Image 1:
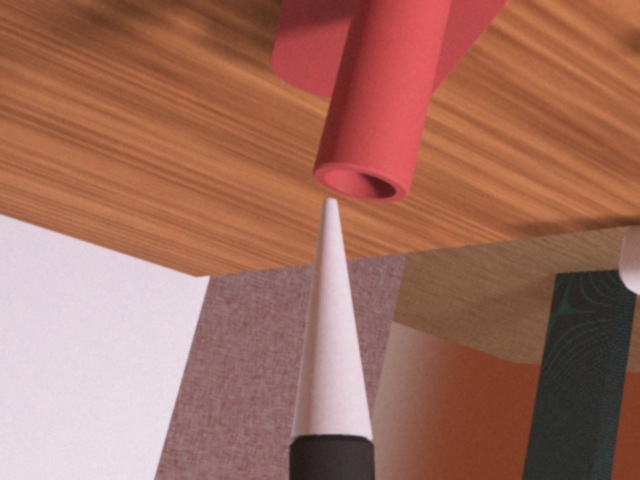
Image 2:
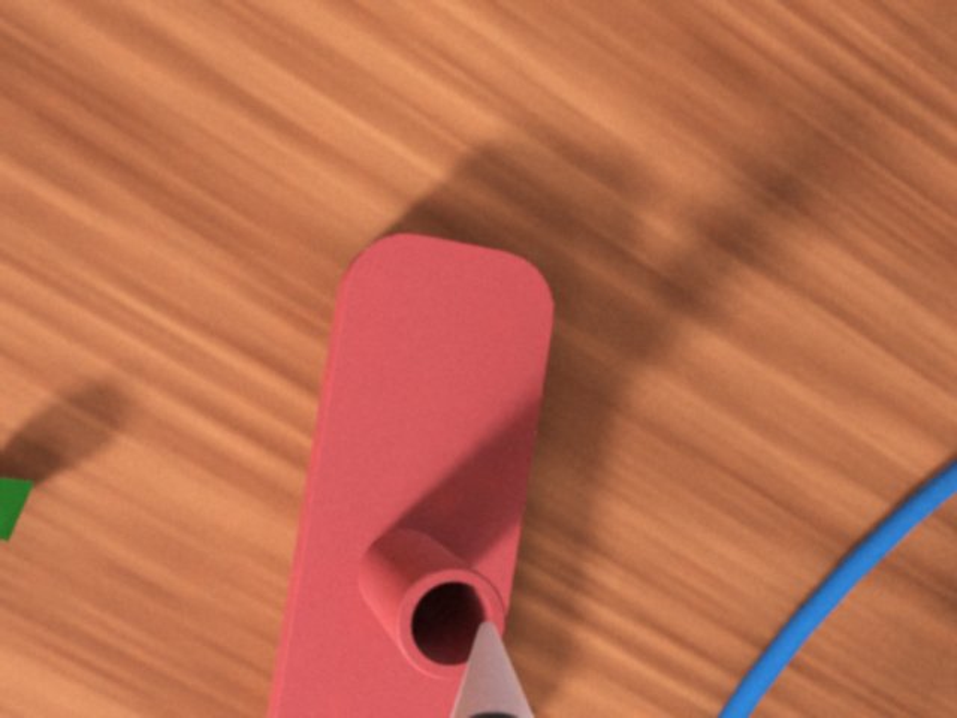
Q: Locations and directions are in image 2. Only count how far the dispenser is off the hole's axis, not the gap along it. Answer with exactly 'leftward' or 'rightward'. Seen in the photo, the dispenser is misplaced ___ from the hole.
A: rightward
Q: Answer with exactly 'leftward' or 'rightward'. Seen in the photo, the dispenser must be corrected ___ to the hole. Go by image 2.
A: leftward
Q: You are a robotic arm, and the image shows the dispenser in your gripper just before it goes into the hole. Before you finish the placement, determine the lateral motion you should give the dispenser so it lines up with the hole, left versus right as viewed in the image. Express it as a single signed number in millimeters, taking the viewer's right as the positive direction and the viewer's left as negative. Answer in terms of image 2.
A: -4 mm
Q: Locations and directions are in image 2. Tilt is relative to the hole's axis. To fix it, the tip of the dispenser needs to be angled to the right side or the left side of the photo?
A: It needs to be angled to the left side.
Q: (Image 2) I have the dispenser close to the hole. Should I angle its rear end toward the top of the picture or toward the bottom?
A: Top
